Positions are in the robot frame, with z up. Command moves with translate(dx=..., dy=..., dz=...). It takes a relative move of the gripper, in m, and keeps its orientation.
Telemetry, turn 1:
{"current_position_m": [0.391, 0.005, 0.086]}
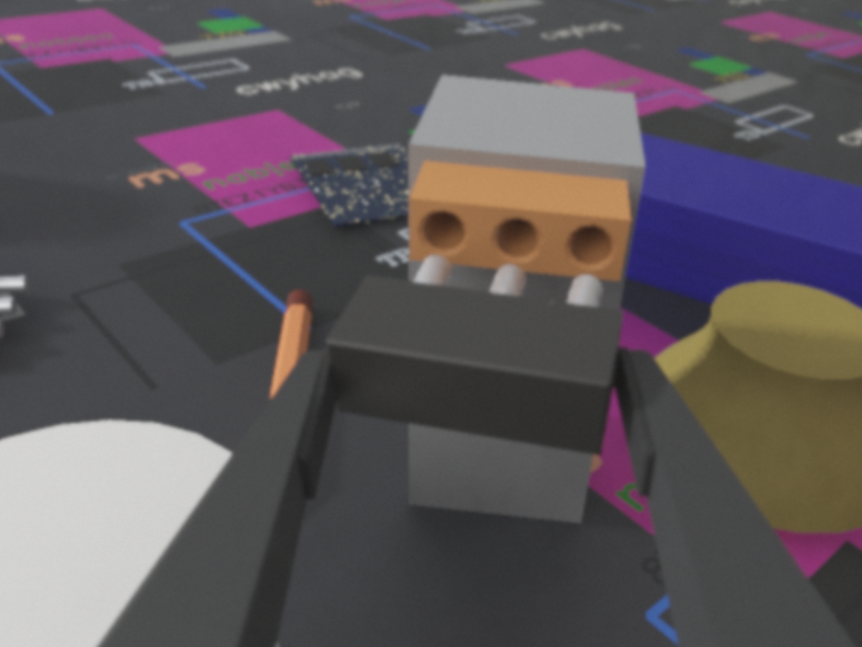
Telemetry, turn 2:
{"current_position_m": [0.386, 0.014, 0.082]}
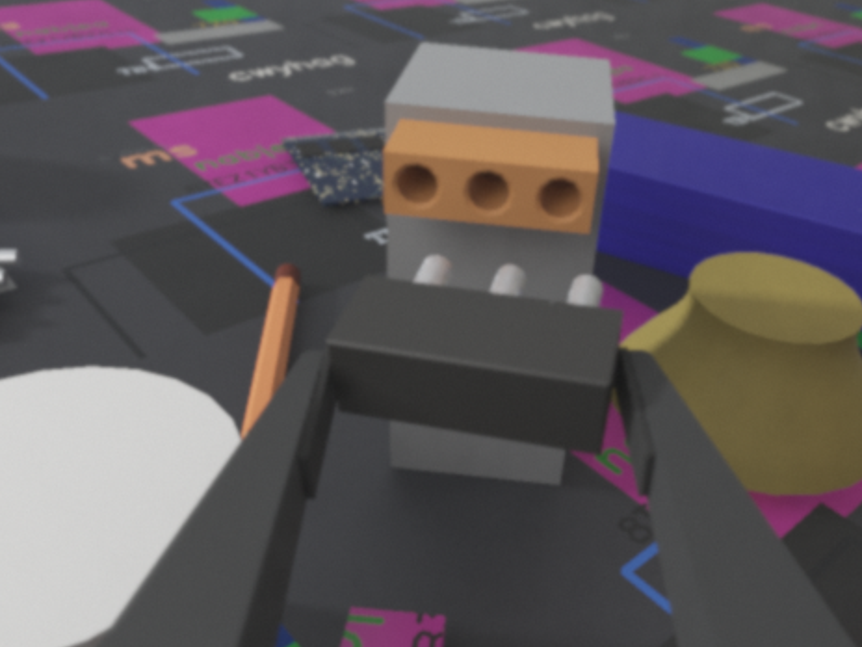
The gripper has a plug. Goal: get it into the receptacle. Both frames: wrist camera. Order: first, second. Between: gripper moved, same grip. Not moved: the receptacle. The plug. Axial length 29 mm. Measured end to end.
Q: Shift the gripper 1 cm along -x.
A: translate(dx=-0.010, dy=0.000, dz=0.000)

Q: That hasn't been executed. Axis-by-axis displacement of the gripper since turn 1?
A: [-0.005, 0.009, -0.004]
